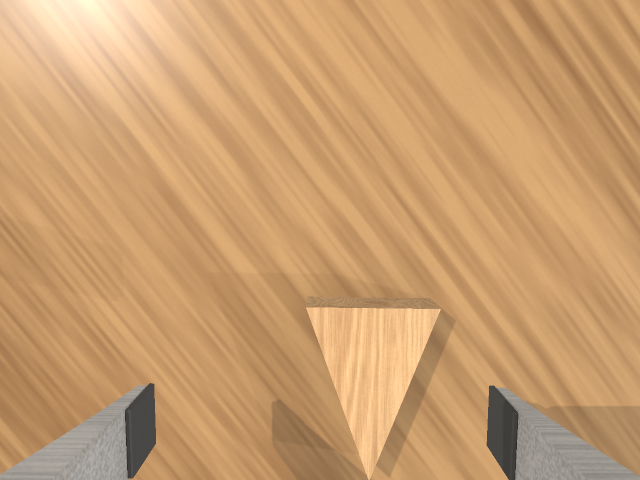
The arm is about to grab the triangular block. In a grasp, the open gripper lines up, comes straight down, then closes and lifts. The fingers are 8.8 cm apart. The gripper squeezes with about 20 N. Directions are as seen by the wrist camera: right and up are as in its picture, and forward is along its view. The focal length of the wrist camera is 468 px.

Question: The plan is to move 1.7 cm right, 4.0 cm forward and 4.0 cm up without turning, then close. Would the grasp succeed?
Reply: No.

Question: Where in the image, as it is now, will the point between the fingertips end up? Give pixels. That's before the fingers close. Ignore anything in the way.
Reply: (368, 257)
